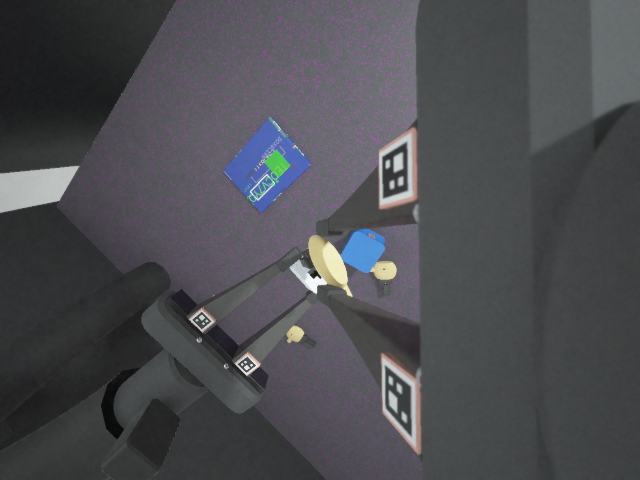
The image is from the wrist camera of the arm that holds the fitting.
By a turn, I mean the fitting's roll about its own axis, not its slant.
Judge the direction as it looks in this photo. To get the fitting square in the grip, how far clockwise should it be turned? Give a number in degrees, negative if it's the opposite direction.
27

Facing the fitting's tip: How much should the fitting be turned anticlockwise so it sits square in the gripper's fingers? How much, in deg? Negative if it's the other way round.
27

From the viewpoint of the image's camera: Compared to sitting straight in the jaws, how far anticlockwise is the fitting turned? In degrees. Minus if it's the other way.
27
